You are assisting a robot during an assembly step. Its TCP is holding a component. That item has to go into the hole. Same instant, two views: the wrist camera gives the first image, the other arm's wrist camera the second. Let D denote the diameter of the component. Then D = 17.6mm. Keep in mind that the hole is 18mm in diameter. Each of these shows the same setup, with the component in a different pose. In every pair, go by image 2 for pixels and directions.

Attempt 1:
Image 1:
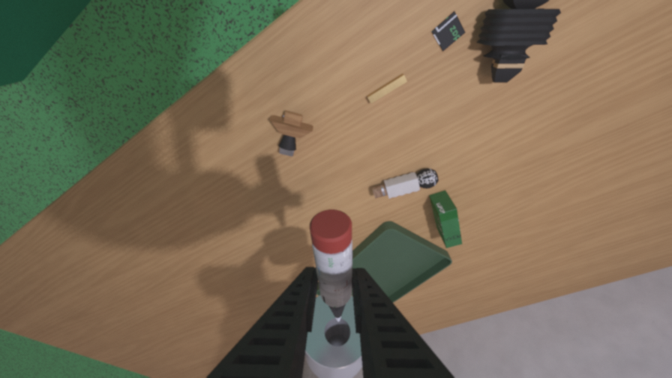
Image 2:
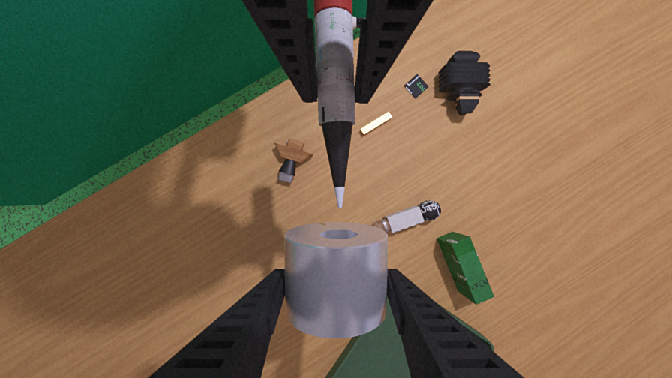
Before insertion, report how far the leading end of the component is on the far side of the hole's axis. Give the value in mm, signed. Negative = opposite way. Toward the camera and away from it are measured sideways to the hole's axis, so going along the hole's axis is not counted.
2.7
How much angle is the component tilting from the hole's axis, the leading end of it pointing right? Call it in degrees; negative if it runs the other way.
2.0
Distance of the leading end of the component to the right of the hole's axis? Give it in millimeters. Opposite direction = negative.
0.5
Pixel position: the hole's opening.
(338,234)
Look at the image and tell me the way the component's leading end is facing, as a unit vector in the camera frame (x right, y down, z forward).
[0.04, 1.00, 0.06]
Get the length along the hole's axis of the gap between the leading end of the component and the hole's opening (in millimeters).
12.5 mm

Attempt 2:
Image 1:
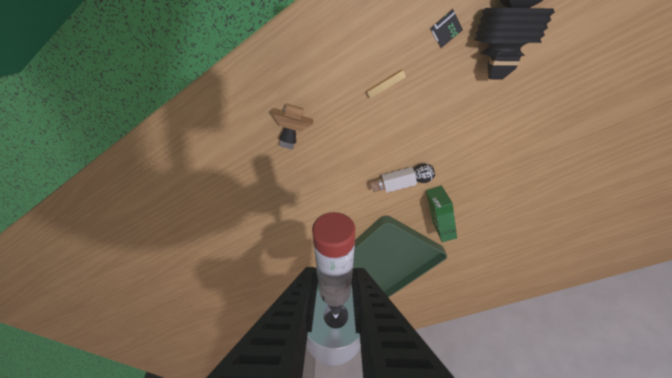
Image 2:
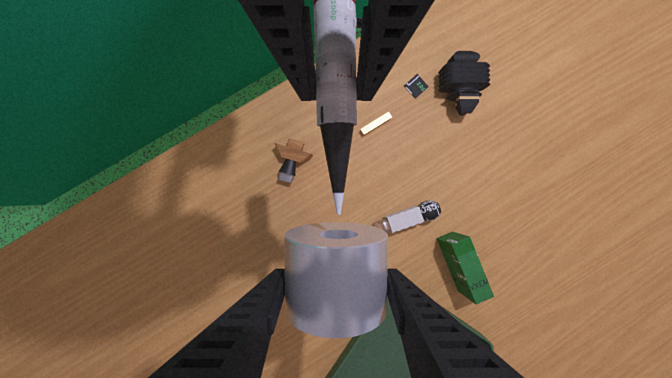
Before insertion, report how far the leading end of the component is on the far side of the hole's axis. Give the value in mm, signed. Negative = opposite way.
-5.0
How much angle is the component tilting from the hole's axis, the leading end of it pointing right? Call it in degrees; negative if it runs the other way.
1.2
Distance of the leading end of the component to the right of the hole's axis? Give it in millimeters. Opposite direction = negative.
-0.1
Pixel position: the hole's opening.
(338,234)
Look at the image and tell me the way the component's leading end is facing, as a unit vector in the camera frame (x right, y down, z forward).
[0.02, 0.99, 0.11]
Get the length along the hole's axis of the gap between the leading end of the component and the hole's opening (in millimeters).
10.5 mm

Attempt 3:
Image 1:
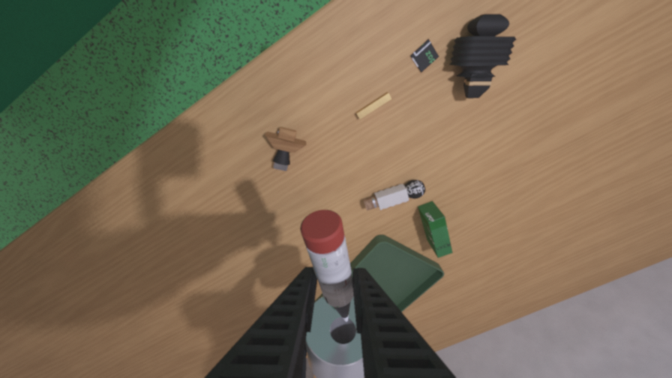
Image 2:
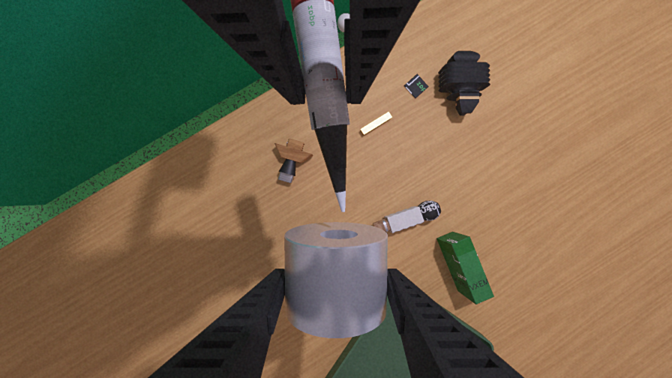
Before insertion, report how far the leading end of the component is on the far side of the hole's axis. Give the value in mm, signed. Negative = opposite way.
0.9
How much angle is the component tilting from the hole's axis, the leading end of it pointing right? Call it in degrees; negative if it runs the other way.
8.3
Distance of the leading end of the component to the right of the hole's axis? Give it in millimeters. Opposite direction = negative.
2.0
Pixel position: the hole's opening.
(338,234)
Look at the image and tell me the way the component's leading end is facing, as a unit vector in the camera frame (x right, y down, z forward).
[0.15, 0.97, 0.17]
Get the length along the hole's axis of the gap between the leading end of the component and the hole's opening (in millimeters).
10.8 mm

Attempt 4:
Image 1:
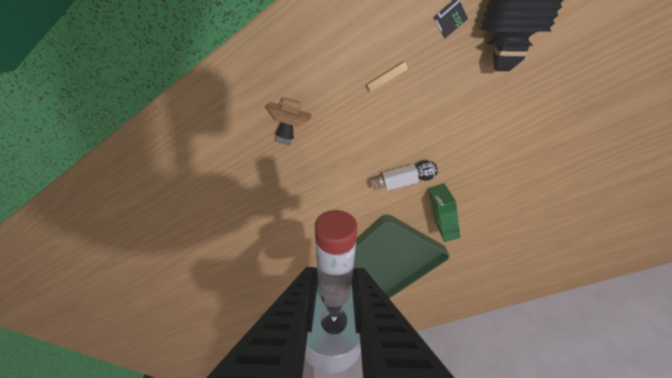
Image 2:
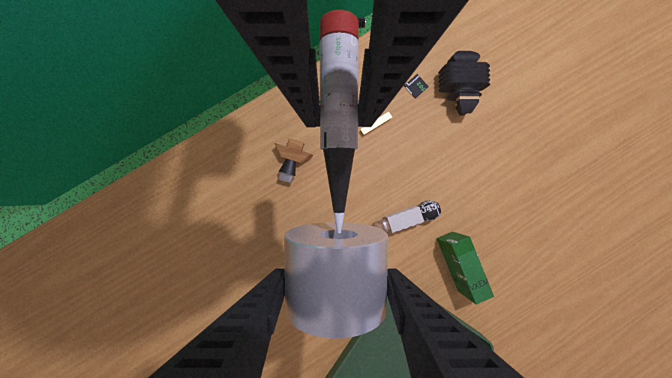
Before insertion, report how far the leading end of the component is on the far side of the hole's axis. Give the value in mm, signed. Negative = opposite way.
0.0
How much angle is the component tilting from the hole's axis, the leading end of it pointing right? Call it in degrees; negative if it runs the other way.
0.0
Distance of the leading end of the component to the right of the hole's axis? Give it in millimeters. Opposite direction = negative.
0.0
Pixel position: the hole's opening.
(338,234)
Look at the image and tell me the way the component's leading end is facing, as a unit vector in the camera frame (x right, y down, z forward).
[0.00, 1.00, 0.07]
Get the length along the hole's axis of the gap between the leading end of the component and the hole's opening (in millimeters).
0.6 mm

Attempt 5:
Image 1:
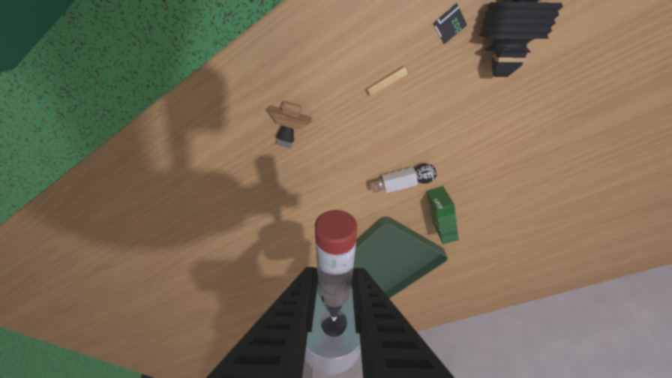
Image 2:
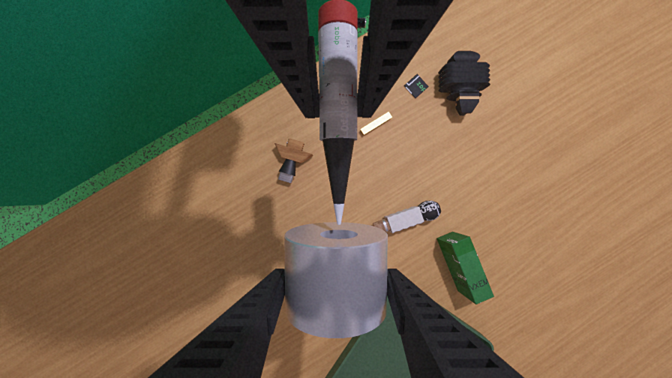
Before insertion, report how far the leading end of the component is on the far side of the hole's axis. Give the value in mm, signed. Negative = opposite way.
0.0
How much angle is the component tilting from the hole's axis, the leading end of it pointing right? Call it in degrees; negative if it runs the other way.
0.4
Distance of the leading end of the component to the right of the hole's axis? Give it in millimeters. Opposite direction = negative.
0.0
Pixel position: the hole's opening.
(338,234)
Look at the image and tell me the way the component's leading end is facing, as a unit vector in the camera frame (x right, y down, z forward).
[0.01, 1.00, 0.07]
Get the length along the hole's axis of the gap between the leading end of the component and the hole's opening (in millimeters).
4.8 mm
